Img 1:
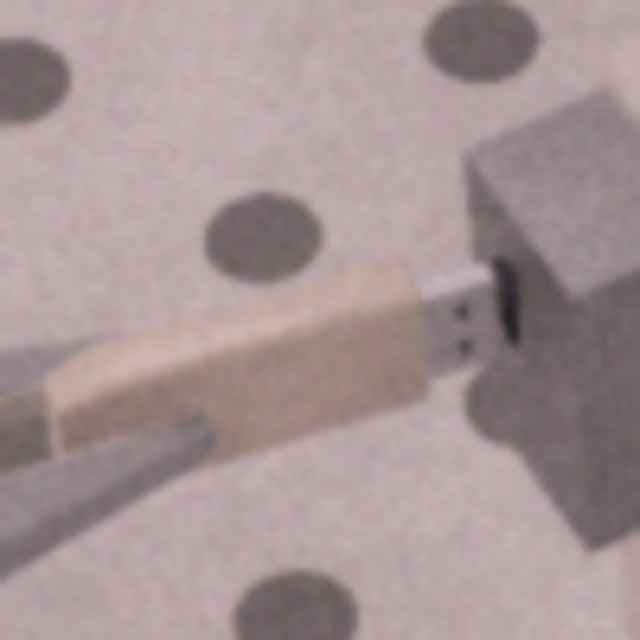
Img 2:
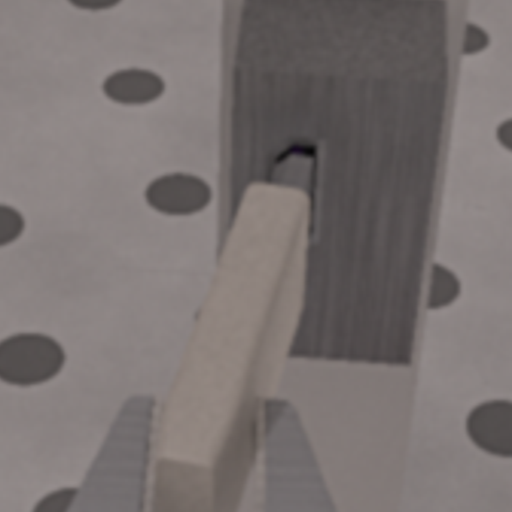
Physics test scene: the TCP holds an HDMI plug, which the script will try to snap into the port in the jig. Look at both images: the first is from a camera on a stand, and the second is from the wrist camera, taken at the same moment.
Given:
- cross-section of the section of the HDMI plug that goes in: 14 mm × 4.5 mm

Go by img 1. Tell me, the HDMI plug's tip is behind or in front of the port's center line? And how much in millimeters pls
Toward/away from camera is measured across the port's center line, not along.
Behind, 0.1 mm
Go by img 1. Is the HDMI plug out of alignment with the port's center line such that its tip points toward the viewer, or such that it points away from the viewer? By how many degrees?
Toward, 5°
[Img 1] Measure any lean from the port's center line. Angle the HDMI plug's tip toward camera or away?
away
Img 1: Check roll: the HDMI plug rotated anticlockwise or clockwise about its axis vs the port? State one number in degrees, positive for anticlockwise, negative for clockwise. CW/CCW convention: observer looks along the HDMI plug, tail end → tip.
0
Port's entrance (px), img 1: (505, 298)
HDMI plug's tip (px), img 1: (493, 304)
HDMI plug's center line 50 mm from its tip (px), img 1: (60, 435)
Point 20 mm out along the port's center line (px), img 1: (346, 370)
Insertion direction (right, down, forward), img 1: [0.84, -0.42, 0.34]
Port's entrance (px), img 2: (294, 191)
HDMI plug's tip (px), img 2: (292, 199)
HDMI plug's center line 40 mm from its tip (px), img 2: (210, 436)
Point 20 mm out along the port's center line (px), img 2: (284, 303)
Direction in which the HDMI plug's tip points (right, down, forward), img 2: [0.23, -0.64, 0.74]
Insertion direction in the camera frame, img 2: [0.08, -0.66, 0.75]
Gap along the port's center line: 1.5 mm
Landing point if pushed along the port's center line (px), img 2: (293, 191)
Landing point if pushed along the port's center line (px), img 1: (505, 298)
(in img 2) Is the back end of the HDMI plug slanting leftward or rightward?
It slants leftward.
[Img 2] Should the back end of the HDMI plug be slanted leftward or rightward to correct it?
It should be slanted rightward.
